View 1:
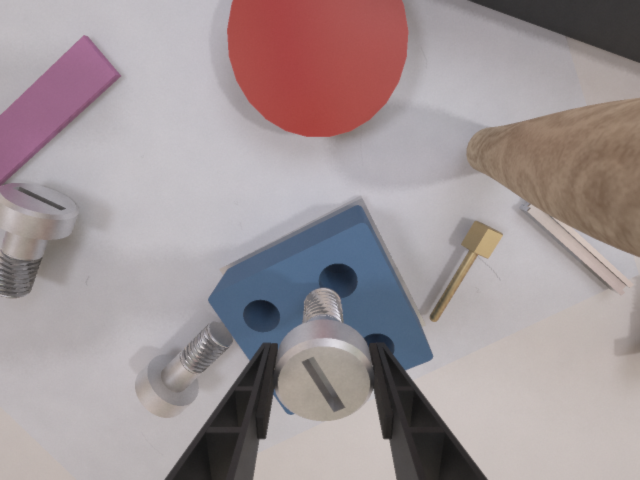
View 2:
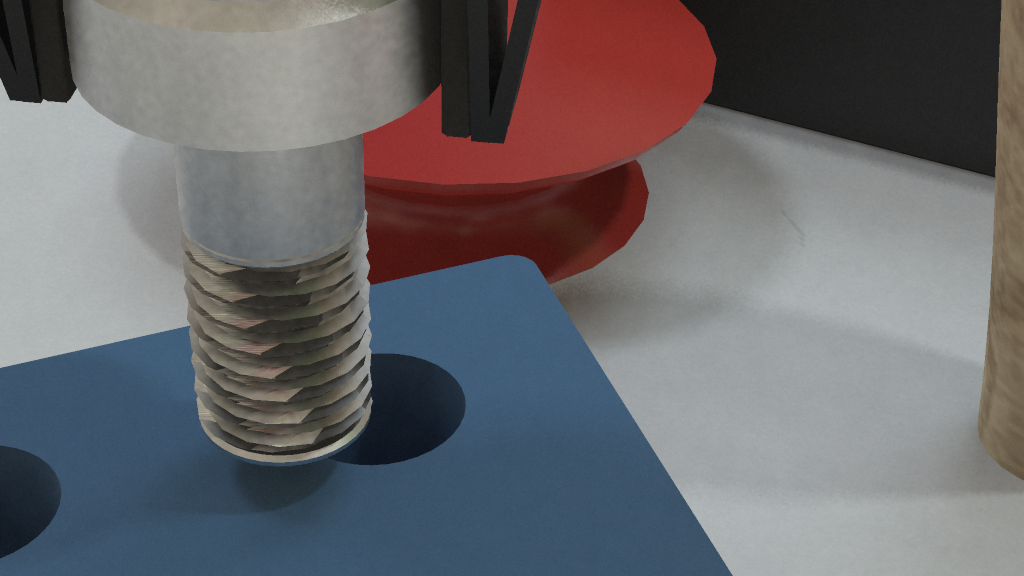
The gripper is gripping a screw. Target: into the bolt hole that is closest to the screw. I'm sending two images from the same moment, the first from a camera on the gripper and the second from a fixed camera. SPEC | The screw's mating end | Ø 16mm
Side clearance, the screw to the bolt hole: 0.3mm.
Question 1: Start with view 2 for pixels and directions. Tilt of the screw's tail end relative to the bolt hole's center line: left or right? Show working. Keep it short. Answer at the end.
Leading end at (285, 414)
30 mm back along its center line: (267, 129)
If it were straight, that would be at (254, 129)
The difference has a component of 13.7 px right
At about 12.28 px/mm, that's 13.7 / 12.28 = 1.1 mm
Its tail end leans asin(1.1 / 30) = 2° that way, so its leading end points left
Answer: right

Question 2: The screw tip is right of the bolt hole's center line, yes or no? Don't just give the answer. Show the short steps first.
Leading end at (285, 414), bolt hole at (377, 407)
Gap along the axis ≈ 5.1 mm
Pushed straight in, it lands at (290, 458)
Its miss has a component of 90.8 px left
Scale that way ≈ 10.86 px/mm
Offset = 90.8 / 10.86 = 8.4 mm
Answer: no

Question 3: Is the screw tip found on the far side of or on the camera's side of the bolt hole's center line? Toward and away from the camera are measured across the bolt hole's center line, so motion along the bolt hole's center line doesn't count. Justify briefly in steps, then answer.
View 2: leading end at (285, 414), bolt hole at (377, 407)
View 1: leading end at (322, 303), bolt hole at (338, 281)
Let g be the gap along the axis, d the offset away from view 2's camera, and s the offset to the right in view 2
s ≈ -8.4 mm
In view 2 it looks 0.0 mm out along the axis: 0.78 g + 0.63 d + 0.02 s = 0.0
In view 1 it looks 9.4 mm out along the axis: 0.44 g - 0.87 d - 0.21 s = 9.4
Solving: g = 5.2 mm, d = -6.2 mm
Answer: camera's side

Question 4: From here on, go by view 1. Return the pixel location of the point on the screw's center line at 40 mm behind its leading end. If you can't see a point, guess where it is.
(323, 365)

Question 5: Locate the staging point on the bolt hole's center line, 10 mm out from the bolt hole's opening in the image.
(338, 292)

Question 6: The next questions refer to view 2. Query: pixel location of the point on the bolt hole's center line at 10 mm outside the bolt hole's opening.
(370, 321)

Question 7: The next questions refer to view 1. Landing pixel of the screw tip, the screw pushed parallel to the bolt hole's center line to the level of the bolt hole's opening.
(323, 298)

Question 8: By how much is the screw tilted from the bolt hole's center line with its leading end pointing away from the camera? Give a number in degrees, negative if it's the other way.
1

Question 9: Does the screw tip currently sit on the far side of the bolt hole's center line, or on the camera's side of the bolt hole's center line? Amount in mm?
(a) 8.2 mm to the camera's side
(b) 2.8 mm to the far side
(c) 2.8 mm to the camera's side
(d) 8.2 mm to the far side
d

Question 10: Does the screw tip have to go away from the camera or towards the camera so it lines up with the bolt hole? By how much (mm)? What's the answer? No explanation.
towards, 8.2 mm
